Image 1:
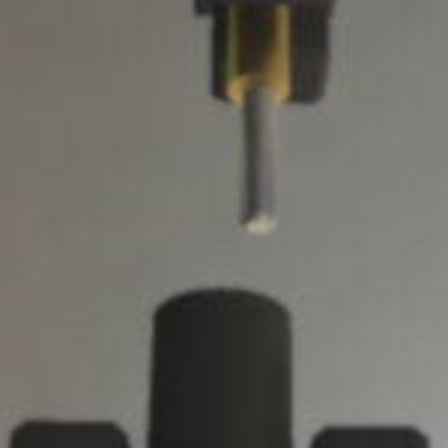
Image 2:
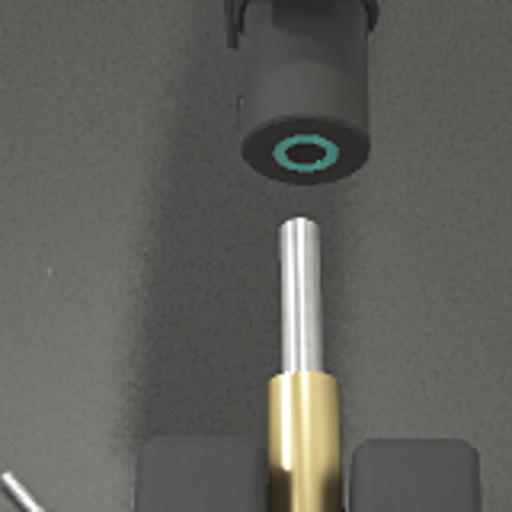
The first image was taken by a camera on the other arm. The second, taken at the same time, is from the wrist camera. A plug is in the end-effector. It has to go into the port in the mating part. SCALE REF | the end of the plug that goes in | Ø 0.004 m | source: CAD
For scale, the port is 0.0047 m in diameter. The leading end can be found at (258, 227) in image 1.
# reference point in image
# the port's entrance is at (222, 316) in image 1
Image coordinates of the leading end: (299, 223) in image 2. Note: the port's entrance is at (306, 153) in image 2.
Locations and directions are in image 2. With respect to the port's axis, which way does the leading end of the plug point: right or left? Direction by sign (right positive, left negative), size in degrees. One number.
-1
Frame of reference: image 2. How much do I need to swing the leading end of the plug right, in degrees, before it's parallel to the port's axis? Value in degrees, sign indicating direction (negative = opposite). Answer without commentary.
1
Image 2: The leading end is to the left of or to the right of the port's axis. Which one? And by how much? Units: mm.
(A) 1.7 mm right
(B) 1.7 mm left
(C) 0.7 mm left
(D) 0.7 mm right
C
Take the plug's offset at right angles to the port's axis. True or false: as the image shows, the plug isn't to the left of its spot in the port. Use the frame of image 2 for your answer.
False
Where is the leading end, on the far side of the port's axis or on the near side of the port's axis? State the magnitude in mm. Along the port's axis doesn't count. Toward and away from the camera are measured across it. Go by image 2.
3.8 mm to the near side
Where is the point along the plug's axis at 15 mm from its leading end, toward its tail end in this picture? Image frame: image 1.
(258, 112)
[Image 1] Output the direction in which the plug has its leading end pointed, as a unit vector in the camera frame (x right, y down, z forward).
[-0.01, 0.90, -0.43]
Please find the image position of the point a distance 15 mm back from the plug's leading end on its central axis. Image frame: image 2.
(302, 356)
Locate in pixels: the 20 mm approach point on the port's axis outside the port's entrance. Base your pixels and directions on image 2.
(306, 316)
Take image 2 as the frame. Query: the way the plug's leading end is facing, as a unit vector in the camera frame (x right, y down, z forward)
[-0.04, -0.87, 0.48]
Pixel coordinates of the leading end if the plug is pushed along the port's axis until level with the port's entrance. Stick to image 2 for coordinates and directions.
(299, 134)
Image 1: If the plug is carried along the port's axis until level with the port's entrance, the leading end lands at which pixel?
(258, 319)
